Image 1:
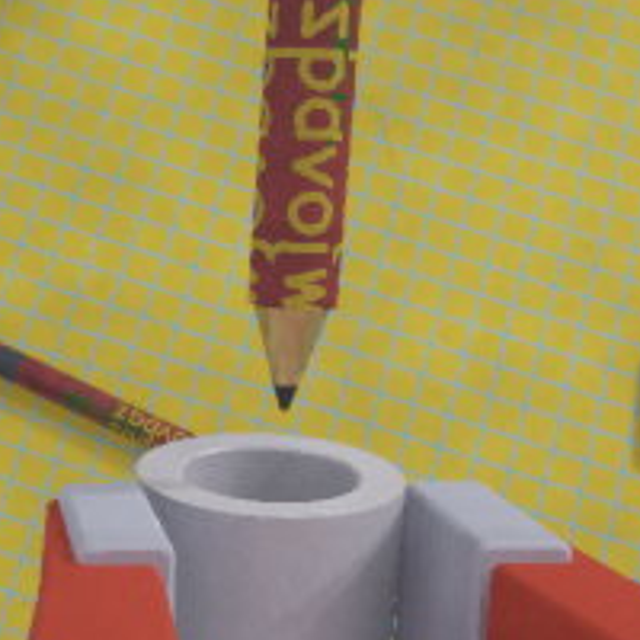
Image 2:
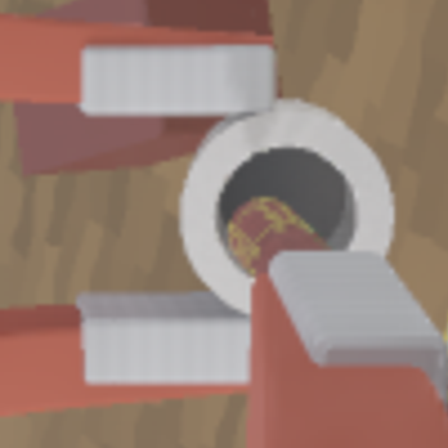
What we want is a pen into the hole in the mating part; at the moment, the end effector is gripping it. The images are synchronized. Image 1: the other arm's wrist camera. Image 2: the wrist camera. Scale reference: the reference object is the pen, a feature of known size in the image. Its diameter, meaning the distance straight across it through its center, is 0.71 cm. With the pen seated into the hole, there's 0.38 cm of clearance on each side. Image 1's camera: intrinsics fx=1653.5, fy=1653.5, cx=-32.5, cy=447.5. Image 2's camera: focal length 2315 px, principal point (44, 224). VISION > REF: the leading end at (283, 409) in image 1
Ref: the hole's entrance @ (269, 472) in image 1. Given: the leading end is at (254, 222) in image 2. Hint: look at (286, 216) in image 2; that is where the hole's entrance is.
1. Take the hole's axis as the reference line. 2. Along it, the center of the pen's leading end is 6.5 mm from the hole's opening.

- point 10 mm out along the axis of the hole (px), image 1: (276, 357)
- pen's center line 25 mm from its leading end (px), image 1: (308, 95)
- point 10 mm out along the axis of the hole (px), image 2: (288, 224)
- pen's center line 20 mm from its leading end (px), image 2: (278, 249)
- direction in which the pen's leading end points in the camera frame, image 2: [-0.02, -0.13, 0.99]
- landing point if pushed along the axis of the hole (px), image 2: (253, 217)
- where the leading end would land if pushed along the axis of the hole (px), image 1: (279, 485)

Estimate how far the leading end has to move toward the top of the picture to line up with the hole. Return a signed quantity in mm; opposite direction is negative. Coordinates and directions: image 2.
+0.2

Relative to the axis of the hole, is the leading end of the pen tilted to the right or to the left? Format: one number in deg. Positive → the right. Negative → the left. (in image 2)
-6

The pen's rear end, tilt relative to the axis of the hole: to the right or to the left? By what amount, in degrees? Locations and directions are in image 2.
right, 6°

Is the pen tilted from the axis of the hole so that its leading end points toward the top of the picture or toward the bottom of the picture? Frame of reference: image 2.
up

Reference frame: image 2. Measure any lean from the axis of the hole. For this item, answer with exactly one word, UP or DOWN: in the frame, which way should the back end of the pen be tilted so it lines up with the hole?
UP
